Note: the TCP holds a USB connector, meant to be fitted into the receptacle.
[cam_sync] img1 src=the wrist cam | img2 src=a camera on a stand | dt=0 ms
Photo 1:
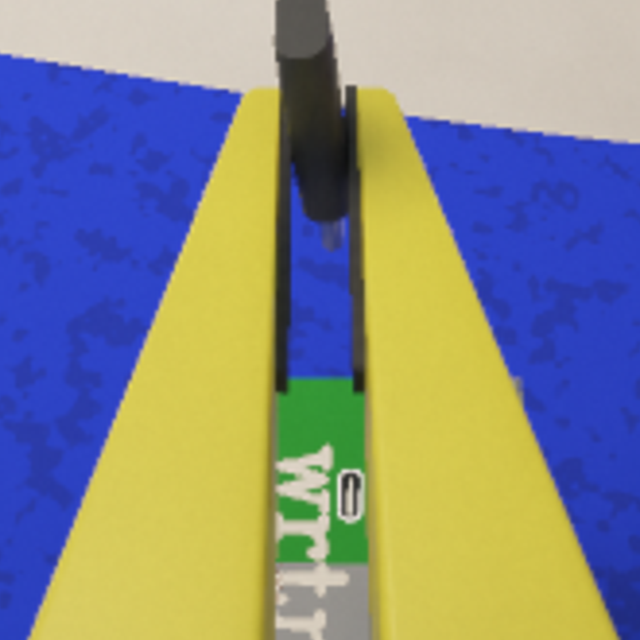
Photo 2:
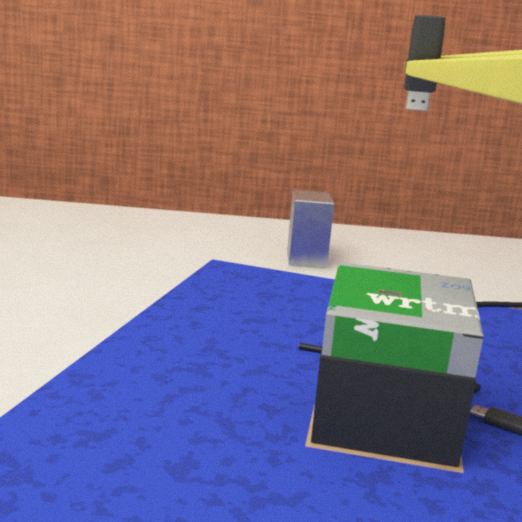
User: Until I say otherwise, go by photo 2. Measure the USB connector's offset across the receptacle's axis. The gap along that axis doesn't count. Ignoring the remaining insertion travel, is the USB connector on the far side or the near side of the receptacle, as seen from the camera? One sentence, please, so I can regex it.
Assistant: It is on the near side.
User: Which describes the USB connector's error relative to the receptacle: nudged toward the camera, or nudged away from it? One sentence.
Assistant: It's nudged toward the camera.
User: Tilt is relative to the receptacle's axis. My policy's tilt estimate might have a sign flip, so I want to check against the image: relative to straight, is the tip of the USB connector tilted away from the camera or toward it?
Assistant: The tip is tilted away from the camera.
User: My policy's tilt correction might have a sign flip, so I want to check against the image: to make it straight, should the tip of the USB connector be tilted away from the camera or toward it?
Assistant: The tip should be tilted toward the camera.
